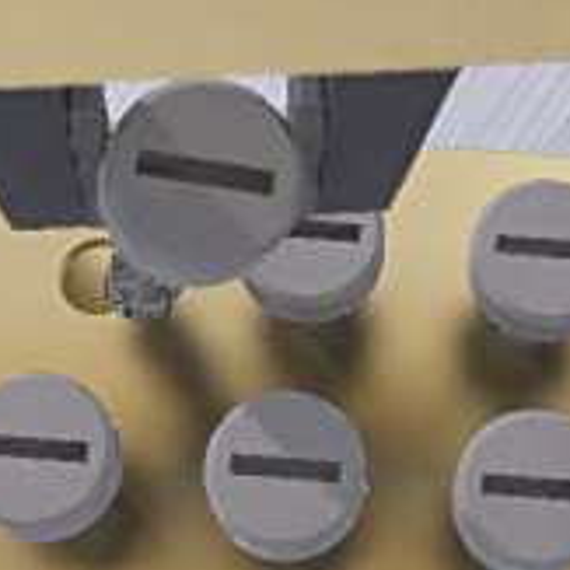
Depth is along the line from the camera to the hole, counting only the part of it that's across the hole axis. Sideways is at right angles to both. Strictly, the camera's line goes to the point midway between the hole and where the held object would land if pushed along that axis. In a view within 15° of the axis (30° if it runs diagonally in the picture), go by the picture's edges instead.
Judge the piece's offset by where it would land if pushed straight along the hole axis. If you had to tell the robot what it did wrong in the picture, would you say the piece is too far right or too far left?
I'd say it's too far right.
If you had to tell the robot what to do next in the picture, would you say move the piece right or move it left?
I'd say move it left.
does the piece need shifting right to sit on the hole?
no
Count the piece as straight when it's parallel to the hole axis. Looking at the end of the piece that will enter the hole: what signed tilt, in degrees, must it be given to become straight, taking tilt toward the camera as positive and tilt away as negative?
12.3°
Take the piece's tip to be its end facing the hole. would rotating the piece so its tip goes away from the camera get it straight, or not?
no
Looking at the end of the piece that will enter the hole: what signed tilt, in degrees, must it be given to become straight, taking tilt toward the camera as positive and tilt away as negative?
12.3°
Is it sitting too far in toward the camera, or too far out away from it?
Too far in toward the camera
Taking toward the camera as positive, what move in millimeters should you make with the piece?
-5.8 mm
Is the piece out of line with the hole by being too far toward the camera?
Yes
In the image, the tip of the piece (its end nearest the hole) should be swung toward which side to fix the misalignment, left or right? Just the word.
right
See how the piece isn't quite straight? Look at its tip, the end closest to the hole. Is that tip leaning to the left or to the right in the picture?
Left
